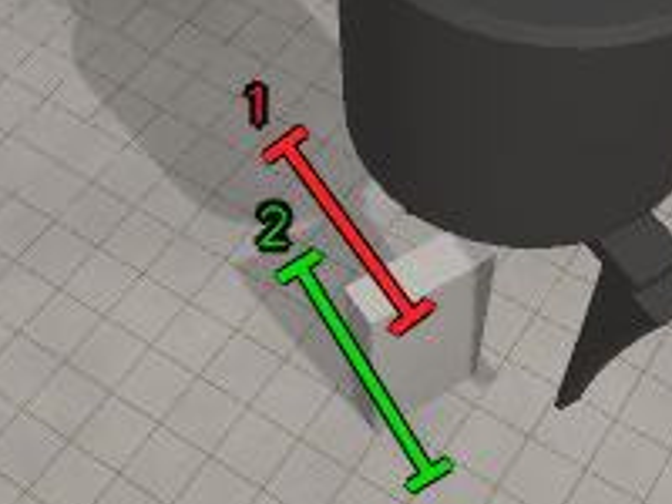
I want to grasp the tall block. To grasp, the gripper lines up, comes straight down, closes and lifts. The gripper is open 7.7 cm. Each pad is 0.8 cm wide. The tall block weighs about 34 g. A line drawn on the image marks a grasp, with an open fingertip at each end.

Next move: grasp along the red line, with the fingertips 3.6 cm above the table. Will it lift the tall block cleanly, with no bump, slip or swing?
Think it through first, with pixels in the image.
Open fingertips: [285, 144] and [411, 317]
Way in: a finger hits the tall block at [405, 256].
Answer: No
